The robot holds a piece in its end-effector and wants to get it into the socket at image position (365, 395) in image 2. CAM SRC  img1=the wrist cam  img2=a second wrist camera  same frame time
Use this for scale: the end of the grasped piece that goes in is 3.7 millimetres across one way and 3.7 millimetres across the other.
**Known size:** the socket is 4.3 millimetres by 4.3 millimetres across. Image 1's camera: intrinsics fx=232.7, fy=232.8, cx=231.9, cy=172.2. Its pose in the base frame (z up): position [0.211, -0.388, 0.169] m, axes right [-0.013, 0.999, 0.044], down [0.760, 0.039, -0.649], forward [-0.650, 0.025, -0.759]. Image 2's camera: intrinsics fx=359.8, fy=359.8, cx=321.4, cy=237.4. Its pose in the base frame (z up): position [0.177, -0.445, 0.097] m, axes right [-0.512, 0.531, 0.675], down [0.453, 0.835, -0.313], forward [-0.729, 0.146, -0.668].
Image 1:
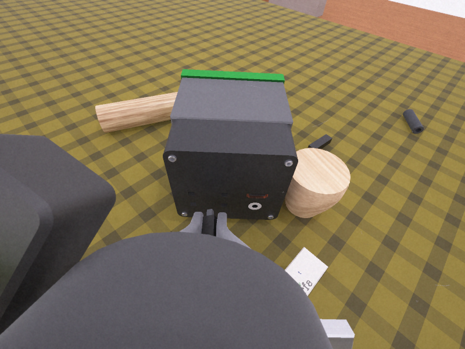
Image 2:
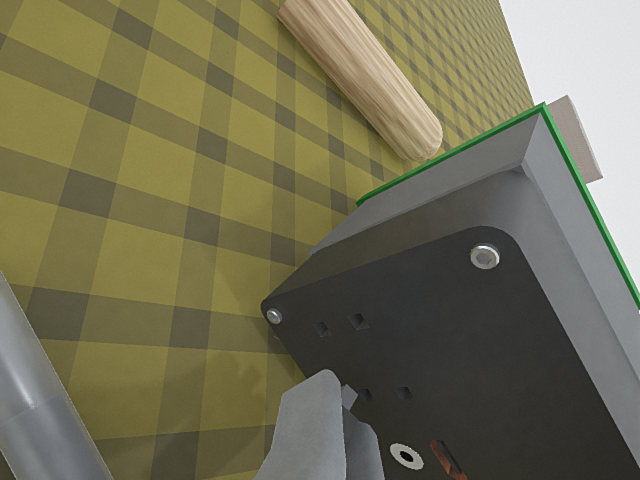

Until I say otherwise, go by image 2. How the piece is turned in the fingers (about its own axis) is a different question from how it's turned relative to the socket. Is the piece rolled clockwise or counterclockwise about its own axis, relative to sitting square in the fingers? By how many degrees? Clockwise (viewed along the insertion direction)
Can't tell exactly from this view: somewhere between 9 deg counterclockwise and 38 deg counterclockwise. I'd look again from closer, or from another side.
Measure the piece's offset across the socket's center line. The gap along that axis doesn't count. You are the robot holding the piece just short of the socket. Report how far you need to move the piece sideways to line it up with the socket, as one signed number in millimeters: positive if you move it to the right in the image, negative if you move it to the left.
+4.1 mm
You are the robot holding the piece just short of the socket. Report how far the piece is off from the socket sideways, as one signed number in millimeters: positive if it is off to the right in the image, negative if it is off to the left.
-4.1 mm
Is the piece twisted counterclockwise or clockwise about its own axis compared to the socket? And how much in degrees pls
Unclear from this view: somewhere between 10 deg counterclockwise and 40 deg counterclockwise. I'd look again from closer, or from another side.
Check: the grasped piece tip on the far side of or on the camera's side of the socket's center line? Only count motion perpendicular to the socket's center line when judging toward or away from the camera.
camera's side
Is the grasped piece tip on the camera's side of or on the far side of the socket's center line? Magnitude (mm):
camera's side, 9.7 mm
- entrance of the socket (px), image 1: [224, 205]
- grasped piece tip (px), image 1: [210, 210]
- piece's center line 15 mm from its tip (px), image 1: [209, 231]
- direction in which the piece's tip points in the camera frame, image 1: [-0.02, -0.79, 0.61]
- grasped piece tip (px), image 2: [348, 391]
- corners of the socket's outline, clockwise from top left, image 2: [355, 389], [367, 388], [375, 401], [363, 401]
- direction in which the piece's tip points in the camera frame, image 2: [0.53, -0.50, 0.69]
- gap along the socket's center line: 7.9 mm
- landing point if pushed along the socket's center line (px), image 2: [362, 367]
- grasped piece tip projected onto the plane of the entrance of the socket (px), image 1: [211, 200]
